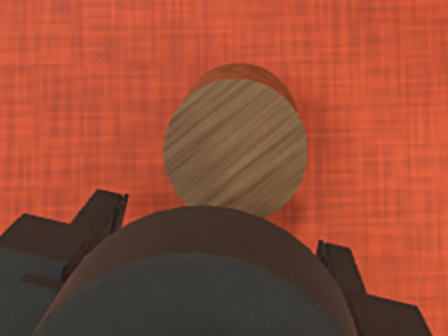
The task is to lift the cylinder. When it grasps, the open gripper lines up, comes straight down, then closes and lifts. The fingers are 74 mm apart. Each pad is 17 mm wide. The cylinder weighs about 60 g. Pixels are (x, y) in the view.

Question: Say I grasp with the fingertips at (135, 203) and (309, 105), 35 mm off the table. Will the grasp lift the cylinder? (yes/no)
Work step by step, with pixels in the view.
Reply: Way in: clear.
The fingers overlap it by 15 mm from their tips.
Width at the pads: 50 mm
Once gripped, the pads press on it head-on.
Weight: about 60 g
Center of mass: (237, 135), 2 mm horizontally from the middle of where it's gripped
The pads can hold that.
Answer: yes
